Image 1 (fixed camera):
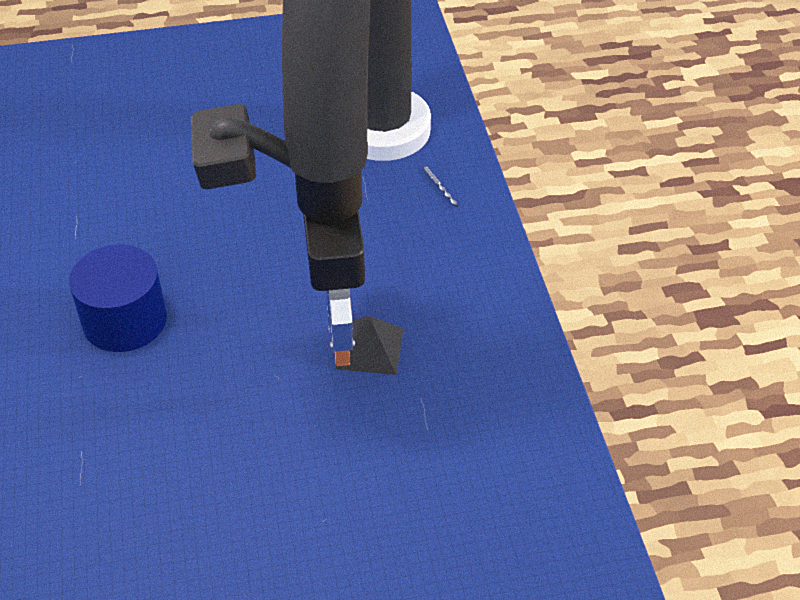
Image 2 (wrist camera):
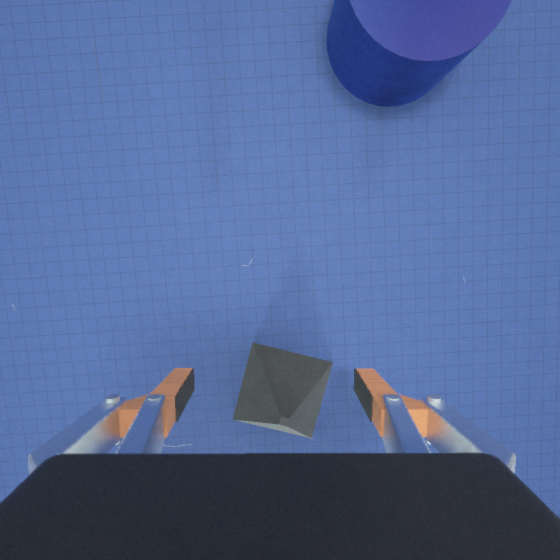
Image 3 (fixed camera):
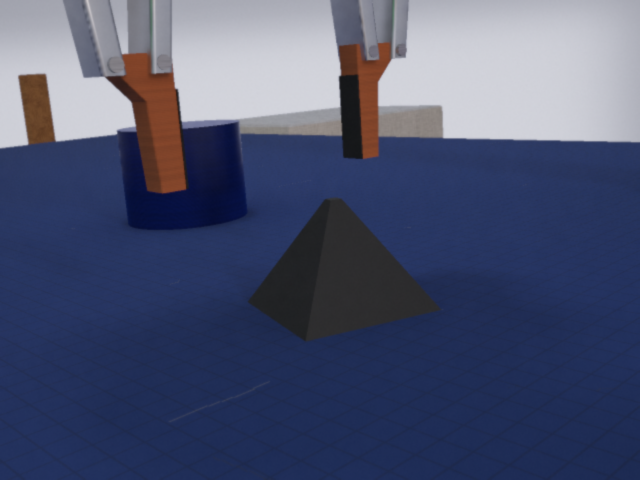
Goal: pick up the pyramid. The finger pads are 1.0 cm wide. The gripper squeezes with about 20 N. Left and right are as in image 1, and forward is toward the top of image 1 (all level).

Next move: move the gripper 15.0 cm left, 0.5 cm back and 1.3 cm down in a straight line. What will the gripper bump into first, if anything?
The plastic cylinder
